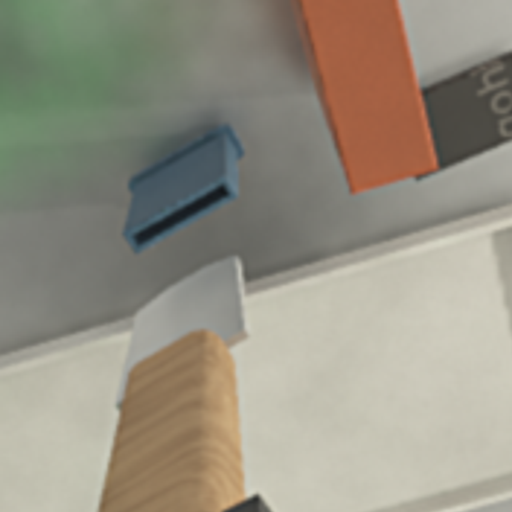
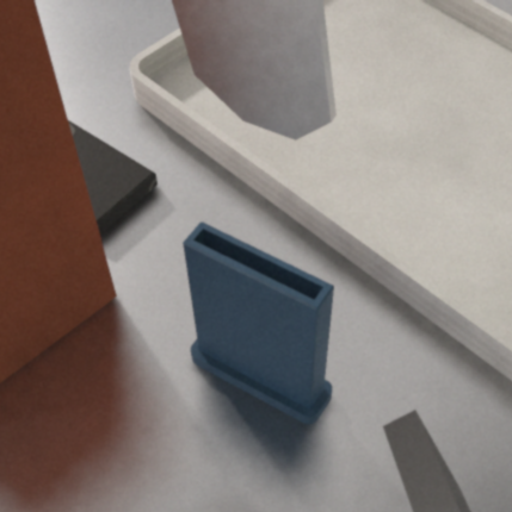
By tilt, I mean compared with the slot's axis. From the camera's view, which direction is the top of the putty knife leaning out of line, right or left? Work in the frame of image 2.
Left
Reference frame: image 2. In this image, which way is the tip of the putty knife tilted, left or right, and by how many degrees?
Right, 8 degrees
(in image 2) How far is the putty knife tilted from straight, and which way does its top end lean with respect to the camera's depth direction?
3 degrees, top end toward the camera
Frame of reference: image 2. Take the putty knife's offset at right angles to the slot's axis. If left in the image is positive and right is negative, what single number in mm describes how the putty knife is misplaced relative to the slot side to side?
-3 mm
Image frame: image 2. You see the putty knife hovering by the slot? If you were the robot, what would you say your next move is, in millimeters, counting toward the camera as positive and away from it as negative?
+5 mm
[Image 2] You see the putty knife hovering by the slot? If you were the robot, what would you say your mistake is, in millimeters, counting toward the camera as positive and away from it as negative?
-5 mm
